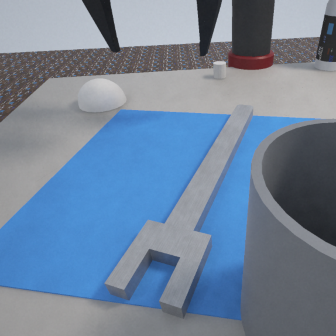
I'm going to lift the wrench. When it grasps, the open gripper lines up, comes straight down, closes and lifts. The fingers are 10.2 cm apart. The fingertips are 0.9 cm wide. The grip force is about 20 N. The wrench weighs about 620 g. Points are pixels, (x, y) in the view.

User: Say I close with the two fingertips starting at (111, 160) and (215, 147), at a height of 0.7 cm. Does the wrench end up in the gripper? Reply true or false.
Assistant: false
